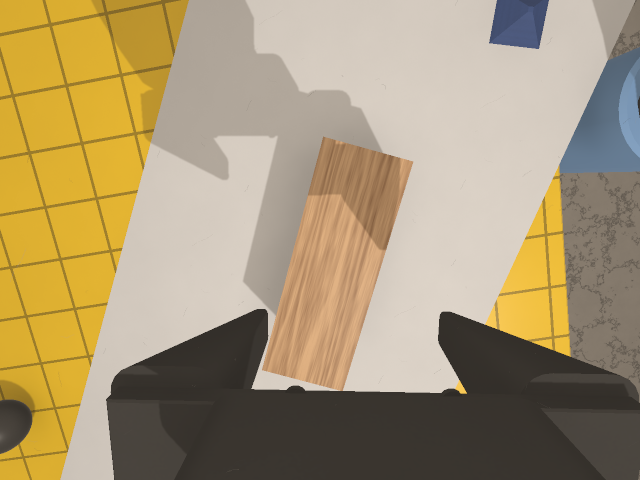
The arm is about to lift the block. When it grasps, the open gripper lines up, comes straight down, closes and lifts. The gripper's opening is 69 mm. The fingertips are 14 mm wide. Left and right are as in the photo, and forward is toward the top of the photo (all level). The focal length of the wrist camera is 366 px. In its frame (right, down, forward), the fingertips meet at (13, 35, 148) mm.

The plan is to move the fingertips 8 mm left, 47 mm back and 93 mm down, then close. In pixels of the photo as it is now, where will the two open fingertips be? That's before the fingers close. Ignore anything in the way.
(280, 335) and (382, 337)

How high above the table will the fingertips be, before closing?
41 mm

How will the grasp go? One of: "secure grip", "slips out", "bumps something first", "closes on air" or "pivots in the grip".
bumps something first

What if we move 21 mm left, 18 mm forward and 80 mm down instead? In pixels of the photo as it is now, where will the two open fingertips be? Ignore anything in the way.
(254, 244) and (366, 246)

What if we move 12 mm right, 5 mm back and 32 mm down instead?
(303, 308) and (444, 310)

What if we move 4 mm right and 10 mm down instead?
(279, 316) and (440, 318)

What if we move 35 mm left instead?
(182, 324) and (351, 326)
